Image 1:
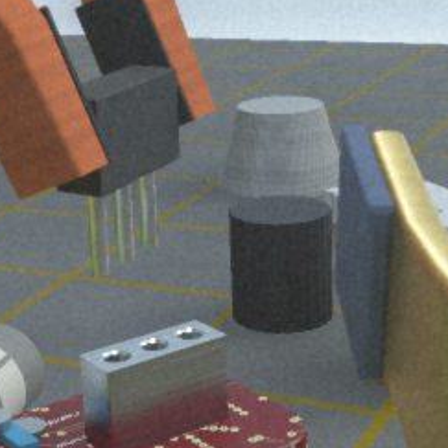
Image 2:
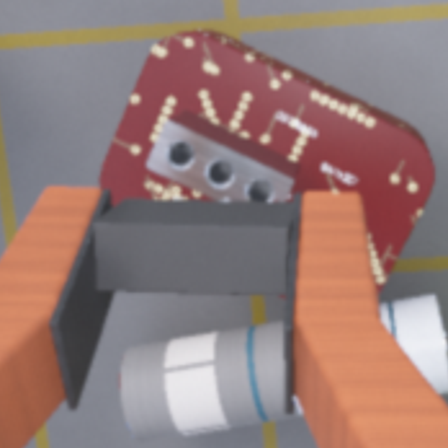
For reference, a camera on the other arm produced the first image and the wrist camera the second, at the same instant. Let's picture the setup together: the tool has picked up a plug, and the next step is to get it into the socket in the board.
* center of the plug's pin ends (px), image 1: (125, 259)
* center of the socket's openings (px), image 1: (153, 344)
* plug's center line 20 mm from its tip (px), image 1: (119, 150)
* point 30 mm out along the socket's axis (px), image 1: (144, 185)
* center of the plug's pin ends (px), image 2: (226, 208)
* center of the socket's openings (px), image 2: (219, 173)
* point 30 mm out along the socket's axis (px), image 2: (185, 211)
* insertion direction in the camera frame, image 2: [0.04, -0.21, 0.98]
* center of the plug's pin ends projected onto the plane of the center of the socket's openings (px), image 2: (241, 186)
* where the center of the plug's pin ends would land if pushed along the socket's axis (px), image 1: (130, 350)
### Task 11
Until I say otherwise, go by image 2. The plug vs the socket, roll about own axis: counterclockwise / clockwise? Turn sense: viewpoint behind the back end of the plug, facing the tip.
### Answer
counterclockwise
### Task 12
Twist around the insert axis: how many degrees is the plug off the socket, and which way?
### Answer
24°, counterclockwise
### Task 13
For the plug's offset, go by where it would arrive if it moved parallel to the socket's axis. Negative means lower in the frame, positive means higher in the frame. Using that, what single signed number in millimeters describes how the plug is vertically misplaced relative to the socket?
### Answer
-2 mm
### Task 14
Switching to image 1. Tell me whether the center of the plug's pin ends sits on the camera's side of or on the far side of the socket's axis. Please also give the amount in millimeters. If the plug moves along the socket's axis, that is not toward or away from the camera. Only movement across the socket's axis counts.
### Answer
2 mm to the camera's side
